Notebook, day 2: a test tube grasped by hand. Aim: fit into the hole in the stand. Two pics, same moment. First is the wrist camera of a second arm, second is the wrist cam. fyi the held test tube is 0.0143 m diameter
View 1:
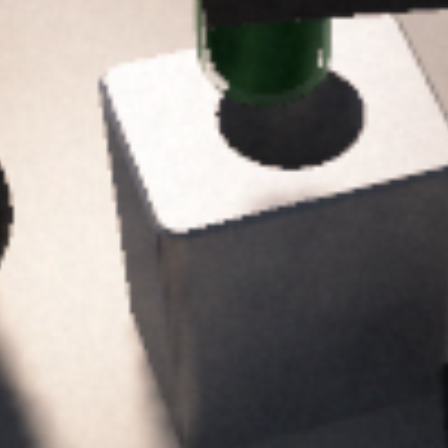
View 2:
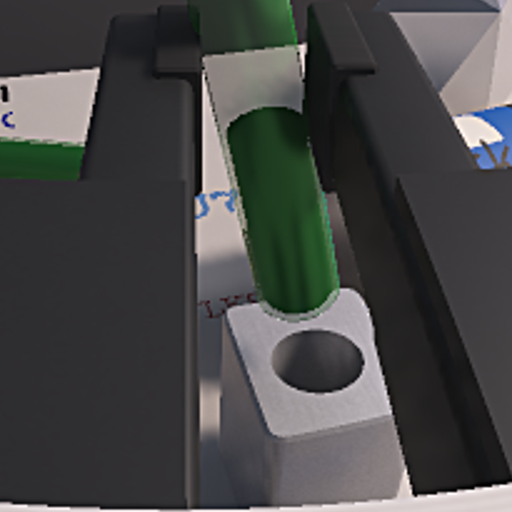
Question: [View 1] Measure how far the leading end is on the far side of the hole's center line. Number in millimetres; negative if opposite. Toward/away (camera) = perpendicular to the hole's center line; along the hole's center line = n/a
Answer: -4
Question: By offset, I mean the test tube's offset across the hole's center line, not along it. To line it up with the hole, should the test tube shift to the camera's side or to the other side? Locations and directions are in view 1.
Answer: the other side
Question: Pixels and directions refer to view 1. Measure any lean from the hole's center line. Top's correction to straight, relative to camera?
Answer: 12° away from the camera.
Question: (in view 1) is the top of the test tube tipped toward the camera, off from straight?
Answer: yes
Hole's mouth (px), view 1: [291, 115]
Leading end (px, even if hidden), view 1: [264, 56]
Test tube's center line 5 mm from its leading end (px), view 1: [264, 30]
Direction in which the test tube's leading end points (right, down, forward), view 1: [-0.17, 0.44, 0.88]
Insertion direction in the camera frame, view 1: [-0.10, 0.61, 0.78]
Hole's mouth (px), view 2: [317, 360]
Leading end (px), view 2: [299, 295]
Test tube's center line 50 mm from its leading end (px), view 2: [247, 46]
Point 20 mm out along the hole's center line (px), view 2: [327, 278]
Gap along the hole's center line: 14 mm
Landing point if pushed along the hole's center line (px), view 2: [294, 350]
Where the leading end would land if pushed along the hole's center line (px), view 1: [269, 142]
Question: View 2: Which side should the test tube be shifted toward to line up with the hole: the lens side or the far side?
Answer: the lens side
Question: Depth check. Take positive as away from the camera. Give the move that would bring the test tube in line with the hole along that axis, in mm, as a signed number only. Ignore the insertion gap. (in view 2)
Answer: -2
